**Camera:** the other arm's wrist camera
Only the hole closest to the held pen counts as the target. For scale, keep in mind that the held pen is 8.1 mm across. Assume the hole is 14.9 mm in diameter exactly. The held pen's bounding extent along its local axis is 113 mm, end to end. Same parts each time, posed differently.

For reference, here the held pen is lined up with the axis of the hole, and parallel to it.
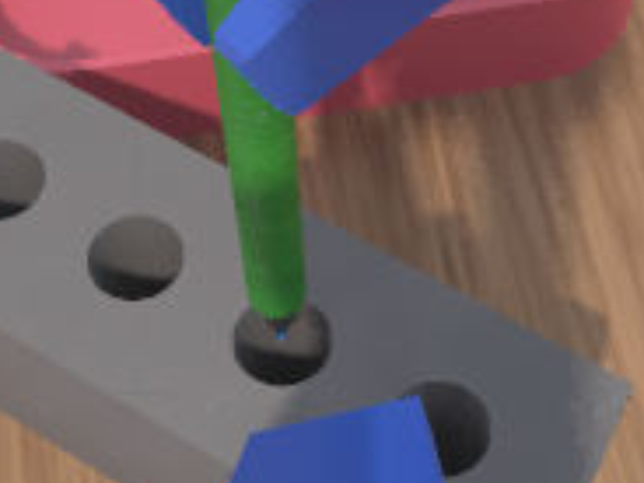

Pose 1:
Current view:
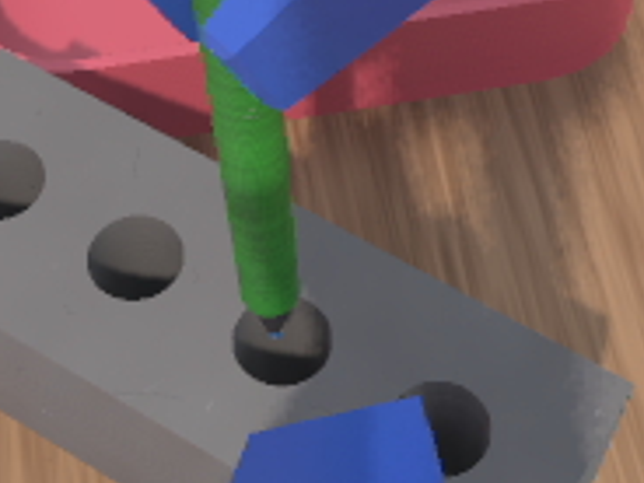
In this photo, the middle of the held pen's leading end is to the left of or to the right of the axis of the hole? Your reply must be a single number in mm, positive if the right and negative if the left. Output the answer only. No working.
-1
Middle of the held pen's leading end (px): (275, 337)
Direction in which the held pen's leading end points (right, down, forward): [0.03, 0.46, 0.89]

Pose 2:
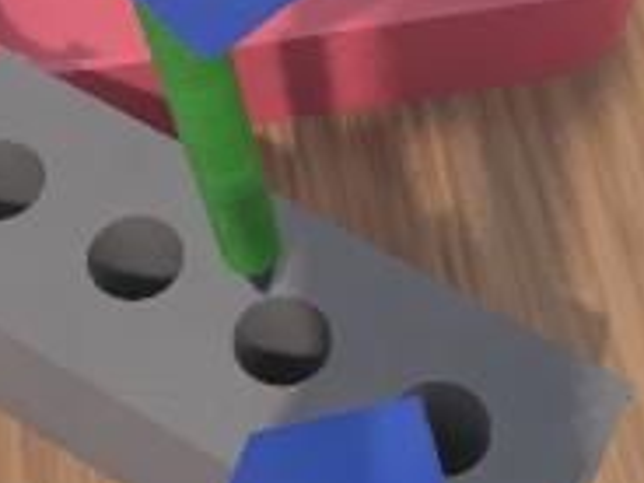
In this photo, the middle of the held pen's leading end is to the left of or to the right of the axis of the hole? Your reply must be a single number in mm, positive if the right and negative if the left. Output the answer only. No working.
-2
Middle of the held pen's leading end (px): (266, 295)
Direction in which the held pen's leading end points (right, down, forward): [0.10, 0.43, 0.90]

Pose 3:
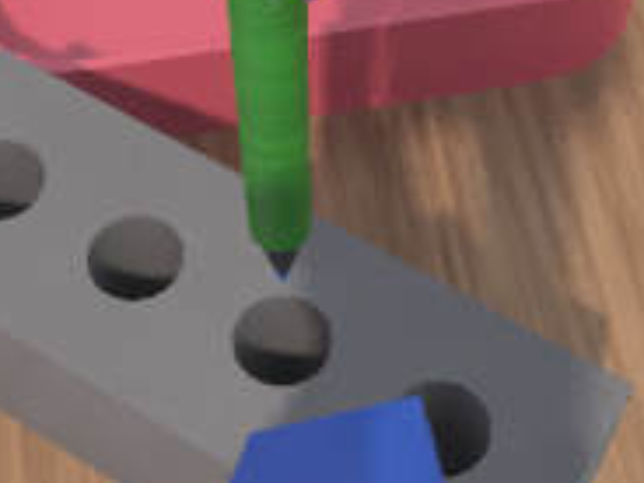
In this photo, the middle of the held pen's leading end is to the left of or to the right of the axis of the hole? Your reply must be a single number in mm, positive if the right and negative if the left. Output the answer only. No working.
1
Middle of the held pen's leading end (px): (283, 279)
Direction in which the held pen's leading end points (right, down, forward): [0.01, 0.47, 0.88]

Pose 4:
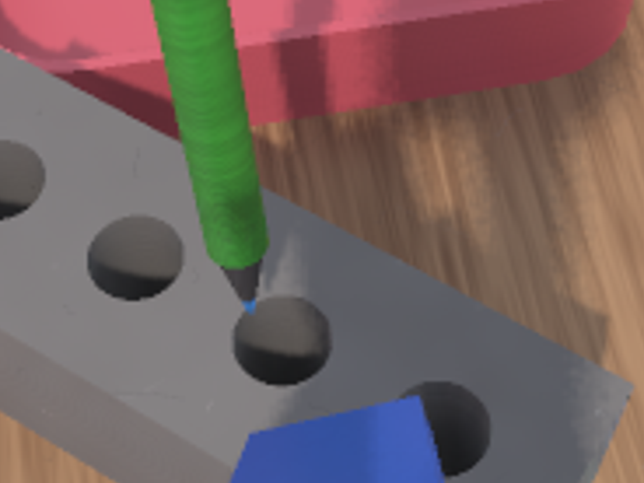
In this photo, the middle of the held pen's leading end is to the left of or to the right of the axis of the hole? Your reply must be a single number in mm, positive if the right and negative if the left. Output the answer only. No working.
-4
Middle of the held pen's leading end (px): (250, 311)
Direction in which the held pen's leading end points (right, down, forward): [0.08, 0.60, 0.79]

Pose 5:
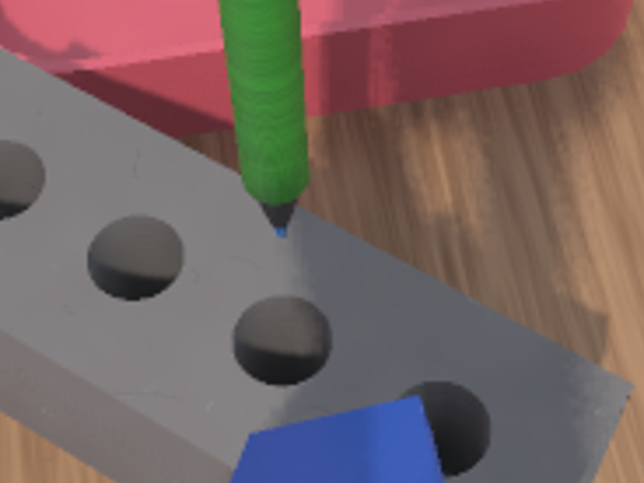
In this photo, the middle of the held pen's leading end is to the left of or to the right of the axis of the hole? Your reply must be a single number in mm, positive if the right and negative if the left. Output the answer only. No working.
1
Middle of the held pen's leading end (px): (281, 236)
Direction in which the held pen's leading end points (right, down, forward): [0.02, 0.46, 0.89]
